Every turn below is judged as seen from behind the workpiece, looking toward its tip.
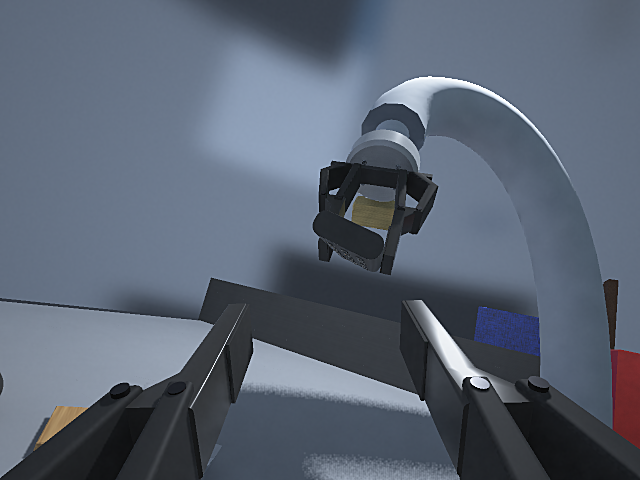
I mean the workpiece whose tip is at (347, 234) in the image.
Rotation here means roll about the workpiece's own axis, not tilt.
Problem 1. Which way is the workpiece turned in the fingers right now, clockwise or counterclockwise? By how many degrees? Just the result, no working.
15 degrees counterclockwise
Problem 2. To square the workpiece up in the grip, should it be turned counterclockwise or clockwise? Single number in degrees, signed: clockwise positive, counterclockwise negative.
15
